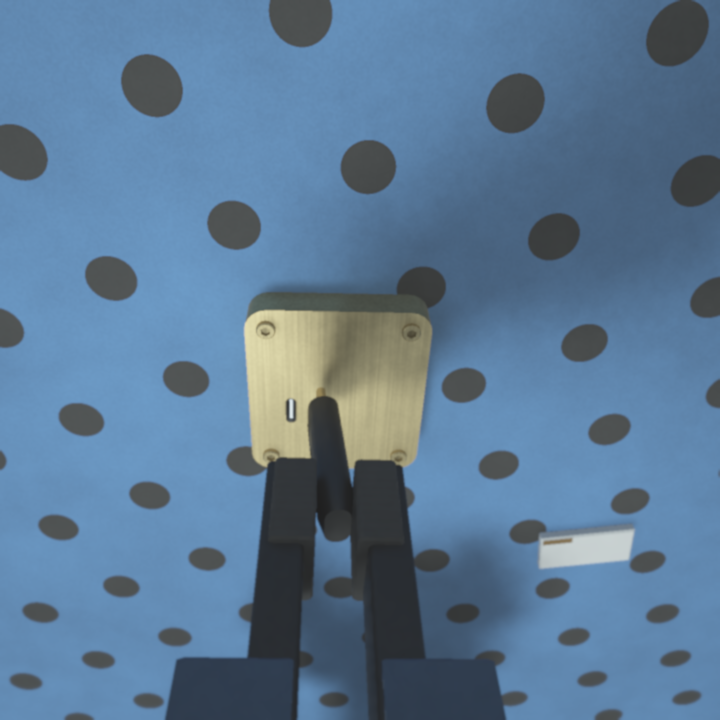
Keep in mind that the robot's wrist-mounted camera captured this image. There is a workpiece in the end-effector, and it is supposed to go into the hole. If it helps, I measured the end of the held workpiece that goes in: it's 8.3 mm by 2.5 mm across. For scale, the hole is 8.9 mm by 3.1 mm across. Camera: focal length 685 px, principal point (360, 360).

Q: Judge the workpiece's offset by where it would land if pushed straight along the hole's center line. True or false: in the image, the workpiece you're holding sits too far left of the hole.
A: False
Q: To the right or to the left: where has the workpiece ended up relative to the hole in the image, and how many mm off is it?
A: To the right, 7.8 mm
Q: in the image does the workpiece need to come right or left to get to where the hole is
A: left
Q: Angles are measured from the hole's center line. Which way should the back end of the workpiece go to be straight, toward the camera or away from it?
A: Away from the camera, by 3°.
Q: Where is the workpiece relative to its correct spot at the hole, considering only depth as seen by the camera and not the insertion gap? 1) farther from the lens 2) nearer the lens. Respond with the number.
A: 2
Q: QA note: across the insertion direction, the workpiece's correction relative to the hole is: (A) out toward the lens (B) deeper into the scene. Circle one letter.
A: B
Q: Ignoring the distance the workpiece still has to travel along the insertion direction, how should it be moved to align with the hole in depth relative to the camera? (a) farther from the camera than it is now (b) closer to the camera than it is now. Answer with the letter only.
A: a
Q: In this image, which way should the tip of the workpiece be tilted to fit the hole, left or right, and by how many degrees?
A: Right, 5 degrees
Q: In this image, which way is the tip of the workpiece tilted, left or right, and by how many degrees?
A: Left, 5 degrees
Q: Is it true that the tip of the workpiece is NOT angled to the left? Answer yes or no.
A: no
